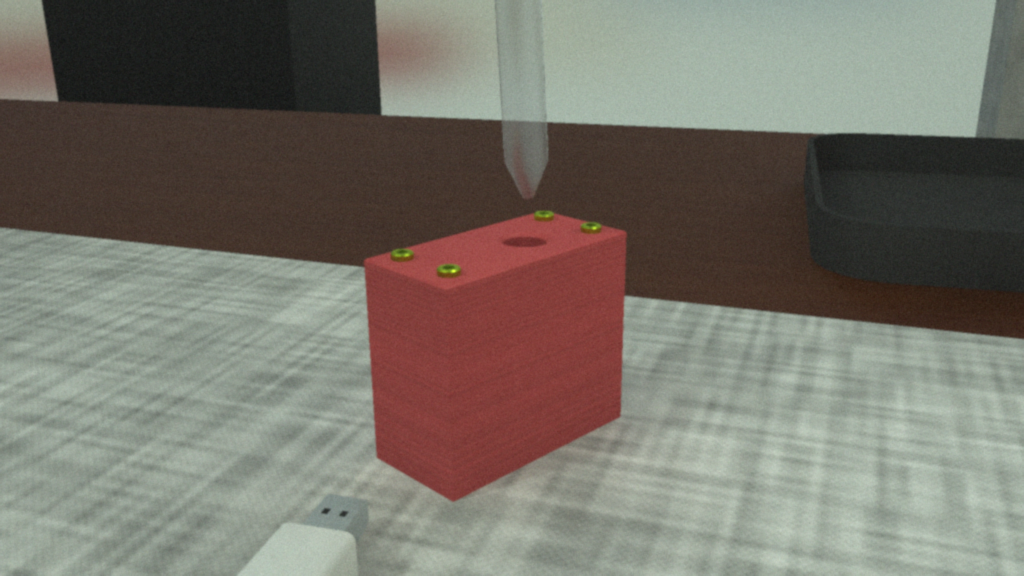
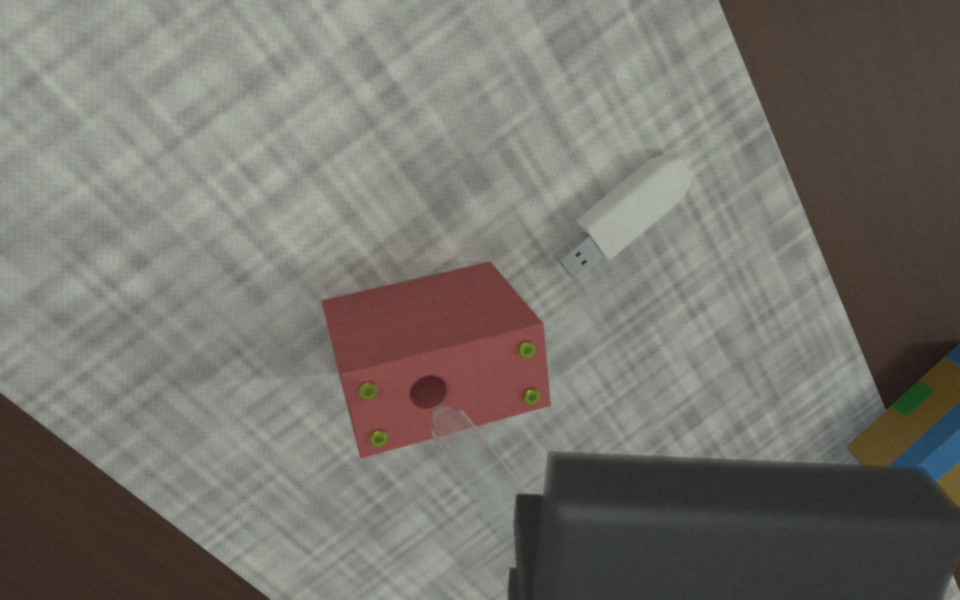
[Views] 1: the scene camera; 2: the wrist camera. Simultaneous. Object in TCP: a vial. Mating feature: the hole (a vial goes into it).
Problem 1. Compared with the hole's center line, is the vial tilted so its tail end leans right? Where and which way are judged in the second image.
yes

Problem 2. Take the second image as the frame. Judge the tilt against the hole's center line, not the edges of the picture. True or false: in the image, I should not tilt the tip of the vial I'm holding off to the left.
True

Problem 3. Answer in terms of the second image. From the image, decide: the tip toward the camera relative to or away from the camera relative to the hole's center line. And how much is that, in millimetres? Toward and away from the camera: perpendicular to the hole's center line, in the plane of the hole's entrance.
toward, 1.2 mm

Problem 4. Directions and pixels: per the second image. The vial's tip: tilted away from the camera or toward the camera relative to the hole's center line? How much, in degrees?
away, 1°

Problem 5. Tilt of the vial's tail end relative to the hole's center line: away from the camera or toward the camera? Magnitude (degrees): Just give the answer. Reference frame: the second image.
toward, 1°

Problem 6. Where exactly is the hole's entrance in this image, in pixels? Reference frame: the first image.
(524, 239)

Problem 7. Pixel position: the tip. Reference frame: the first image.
(528, 197)

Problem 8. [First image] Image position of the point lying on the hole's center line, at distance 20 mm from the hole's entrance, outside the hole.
(524, 146)

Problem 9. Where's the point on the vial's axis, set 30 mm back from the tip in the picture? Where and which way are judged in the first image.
(520, 52)

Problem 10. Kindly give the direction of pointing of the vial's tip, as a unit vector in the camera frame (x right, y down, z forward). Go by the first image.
[0.05, 0.90, 0.44]

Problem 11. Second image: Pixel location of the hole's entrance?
(429, 394)

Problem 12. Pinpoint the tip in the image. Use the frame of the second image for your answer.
(438, 409)

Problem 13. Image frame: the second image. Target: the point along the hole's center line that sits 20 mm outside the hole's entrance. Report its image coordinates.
(449, 438)

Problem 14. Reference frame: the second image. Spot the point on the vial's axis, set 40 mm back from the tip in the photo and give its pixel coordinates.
(507, 504)

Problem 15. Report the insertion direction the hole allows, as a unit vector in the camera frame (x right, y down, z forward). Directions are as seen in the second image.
[-0.29, -0.40, 0.87]

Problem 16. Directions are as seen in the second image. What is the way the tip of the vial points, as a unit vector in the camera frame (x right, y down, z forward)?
[-0.38, -0.33, 0.86]

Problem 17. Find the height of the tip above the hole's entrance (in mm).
9.6 mm

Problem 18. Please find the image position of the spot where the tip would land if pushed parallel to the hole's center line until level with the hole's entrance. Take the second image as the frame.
(428, 389)

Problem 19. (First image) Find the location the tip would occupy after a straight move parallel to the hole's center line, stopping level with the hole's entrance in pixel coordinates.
(528, 240)
